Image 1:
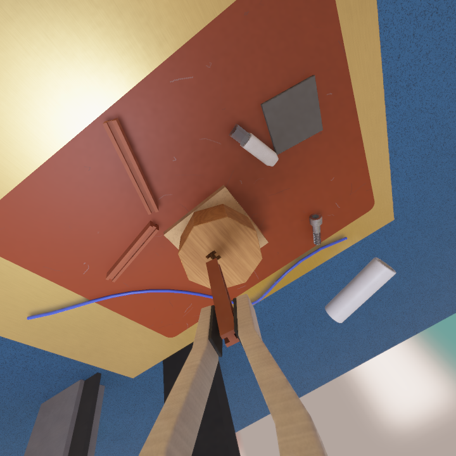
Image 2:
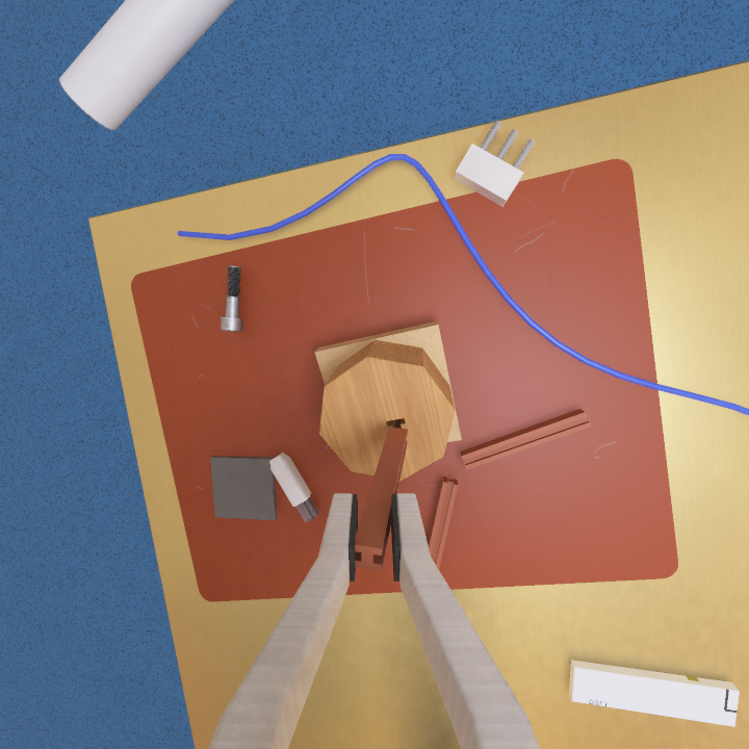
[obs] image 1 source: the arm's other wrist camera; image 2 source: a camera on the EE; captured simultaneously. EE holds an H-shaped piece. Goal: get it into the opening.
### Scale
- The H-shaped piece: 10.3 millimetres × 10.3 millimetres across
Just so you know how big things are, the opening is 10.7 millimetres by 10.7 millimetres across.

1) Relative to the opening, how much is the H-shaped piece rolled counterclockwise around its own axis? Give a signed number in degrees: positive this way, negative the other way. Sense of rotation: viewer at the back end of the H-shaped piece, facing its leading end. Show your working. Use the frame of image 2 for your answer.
Across its leading end, its midline runs from [389, 435] to [407, 437]
Matched to the opening, that would run from [389, 437] to [407, 435]
So it's rolled about 14° clockwise
=> -14
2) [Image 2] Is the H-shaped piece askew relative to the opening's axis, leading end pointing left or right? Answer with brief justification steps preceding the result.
Leading end at [398, 436]
50 mm back along its center line: [383, 493]
If it were straight, that would be at [392, 492]
The difference has a component of 8.4 px left
At about 2.3 px/mm, that's 8.4 / 2.3 = 3.7 mm
Its back end leans asin(3.7 / 50) = 4° that way, so its leading end points right
=> right
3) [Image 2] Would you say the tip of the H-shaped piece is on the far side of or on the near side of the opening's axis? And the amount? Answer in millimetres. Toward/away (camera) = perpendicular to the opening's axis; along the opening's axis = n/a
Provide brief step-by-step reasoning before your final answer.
Image 2: leading end at [398, 436], opening at [397, 428]
Image 1: leading end at [213, 264], opening at [213, 257]
Let g be the gap along the axis, d the offset away from image 2's camera, and s the offset to the right in image 2
s ≈ 1.2 mm
In image 2 it looks 4.4 mm out along the axis: 0.47 g + 0.88 d - 0.01 s = 4.4
In image 1 it looks 6.8 mm out along the axis: 0.51 g - 0.84 d + 0.2 s = 6.8
Solving: g = 11.2 mm, d = -1.0 mm
=> near side, 1.0 mm
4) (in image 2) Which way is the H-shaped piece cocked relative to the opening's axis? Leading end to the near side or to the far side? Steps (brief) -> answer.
If it were straight, the H-shaped piece would be seen about 29° from end-on
It's seen about 31° from end-on
Its back end leans 31 - 29 = 2° to the far side, so its leading end points to the near side
=> near side
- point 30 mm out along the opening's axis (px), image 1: [215, 275]
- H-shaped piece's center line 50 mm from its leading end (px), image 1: [222, 299]
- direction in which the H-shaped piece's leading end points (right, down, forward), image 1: [-0.19, -0.34, 0.92]
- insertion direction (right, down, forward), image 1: [-0.13, -0.39, 0.91]
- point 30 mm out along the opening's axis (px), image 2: [393, 455]
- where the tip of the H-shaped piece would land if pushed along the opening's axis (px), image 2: [399, 426]
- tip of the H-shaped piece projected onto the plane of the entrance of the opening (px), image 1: [212, 258]
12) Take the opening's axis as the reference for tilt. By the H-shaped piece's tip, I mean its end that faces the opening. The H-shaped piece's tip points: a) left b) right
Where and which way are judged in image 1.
a
